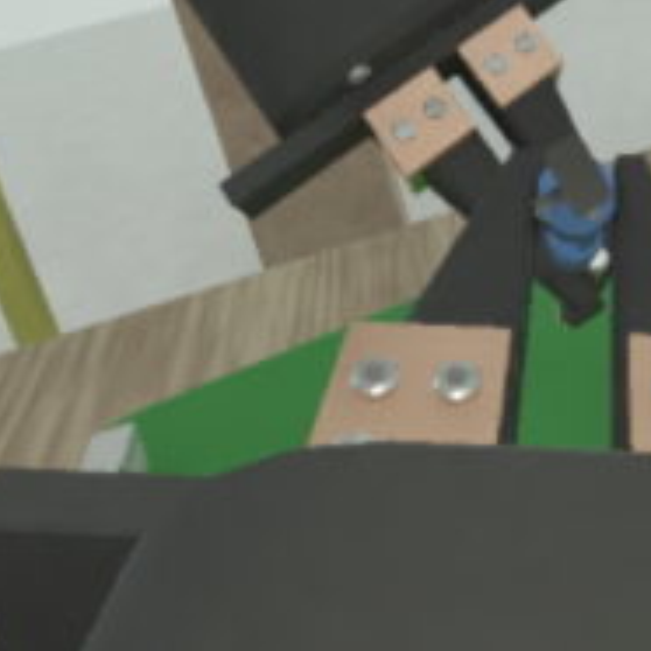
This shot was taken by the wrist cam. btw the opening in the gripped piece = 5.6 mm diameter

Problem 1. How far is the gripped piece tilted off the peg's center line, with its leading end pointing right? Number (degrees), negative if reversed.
2.5

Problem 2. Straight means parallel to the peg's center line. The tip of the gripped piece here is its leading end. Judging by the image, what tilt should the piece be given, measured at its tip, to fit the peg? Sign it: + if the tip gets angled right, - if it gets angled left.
-2.5°

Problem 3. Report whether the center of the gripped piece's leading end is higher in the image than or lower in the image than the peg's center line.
Lower
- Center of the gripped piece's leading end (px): [574, 243]
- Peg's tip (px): [595, 257]
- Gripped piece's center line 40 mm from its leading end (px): [577, 189]
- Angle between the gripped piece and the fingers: 48.8°
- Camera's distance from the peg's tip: 20.5 cm

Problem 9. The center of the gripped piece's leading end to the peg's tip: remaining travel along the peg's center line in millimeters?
Hard to tell from nearly end-on: about 15 to 37 mm. A look from the side would settle it.
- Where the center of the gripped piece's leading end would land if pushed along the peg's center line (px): [568, 265]
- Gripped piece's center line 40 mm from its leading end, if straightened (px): [589, 190]
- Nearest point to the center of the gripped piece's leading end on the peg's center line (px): [605, 234]
